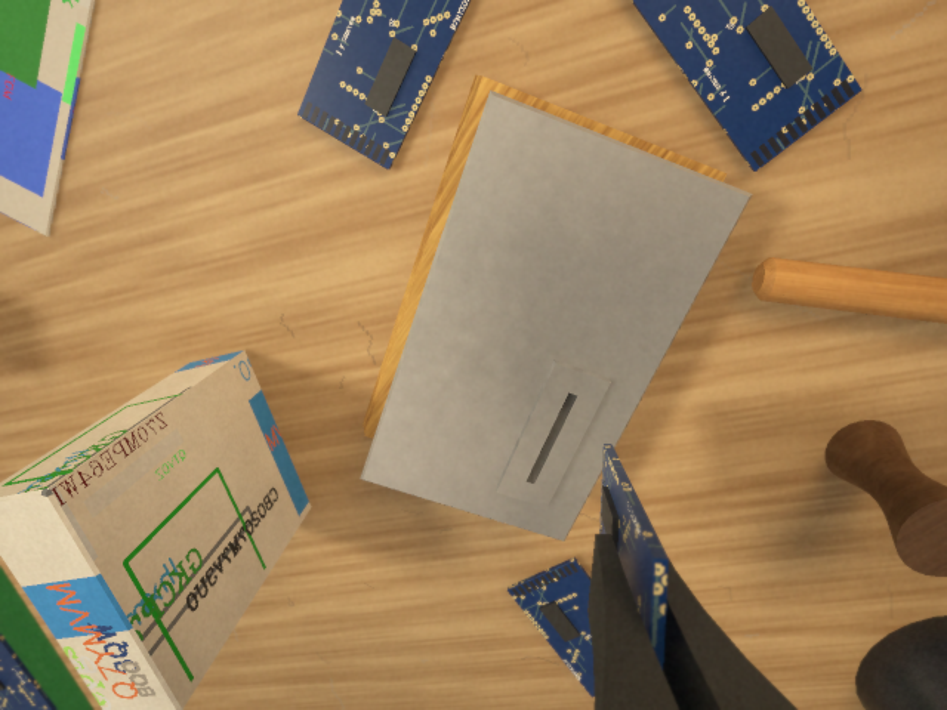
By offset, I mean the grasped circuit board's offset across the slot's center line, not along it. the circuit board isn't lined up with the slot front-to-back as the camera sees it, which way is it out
back, away from the camera

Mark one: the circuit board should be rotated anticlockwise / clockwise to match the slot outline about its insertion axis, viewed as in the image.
clockwise

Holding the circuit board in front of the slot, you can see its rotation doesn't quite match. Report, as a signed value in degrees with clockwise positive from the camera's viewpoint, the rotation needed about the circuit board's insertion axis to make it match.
+20 degrees

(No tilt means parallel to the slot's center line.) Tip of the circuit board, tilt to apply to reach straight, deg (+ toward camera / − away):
19°

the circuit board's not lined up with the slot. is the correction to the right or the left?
to the left

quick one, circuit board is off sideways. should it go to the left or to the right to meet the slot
to the left

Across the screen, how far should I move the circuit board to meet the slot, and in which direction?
7.7 mm to the left
